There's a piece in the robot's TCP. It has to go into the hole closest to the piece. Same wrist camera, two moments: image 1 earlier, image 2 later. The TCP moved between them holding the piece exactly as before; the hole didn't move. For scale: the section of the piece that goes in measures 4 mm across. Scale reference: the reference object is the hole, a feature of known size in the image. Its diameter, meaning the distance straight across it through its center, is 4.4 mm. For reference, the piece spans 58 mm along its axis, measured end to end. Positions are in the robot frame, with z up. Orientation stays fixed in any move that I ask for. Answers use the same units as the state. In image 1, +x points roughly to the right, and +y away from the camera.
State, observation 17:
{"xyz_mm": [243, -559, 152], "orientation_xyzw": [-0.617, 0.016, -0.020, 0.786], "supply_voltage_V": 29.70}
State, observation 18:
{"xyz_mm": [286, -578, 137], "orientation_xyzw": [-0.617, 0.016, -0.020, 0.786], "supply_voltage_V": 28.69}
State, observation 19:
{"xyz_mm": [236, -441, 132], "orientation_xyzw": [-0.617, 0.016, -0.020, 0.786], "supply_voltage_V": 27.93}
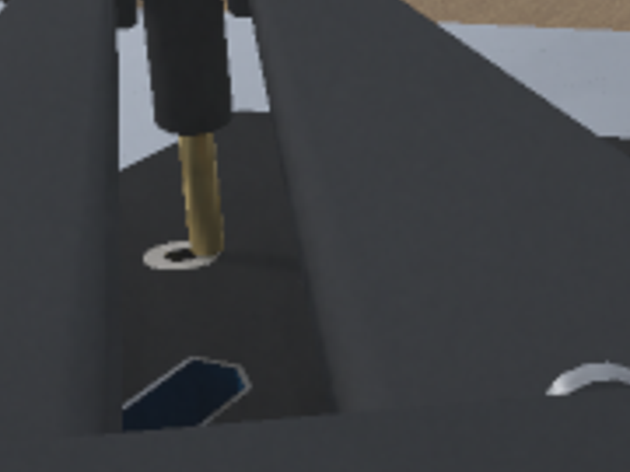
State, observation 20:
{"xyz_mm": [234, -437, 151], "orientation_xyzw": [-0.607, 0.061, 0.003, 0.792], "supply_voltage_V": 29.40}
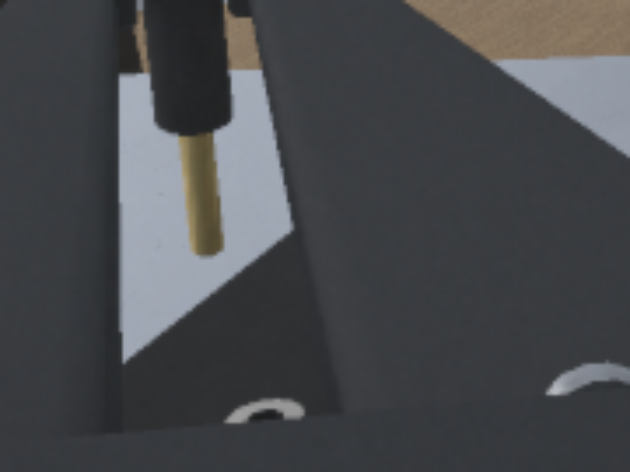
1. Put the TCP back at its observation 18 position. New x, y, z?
[286, -578, 137]

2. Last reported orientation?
[-0.607, 0.061, 0.003, 0.792]
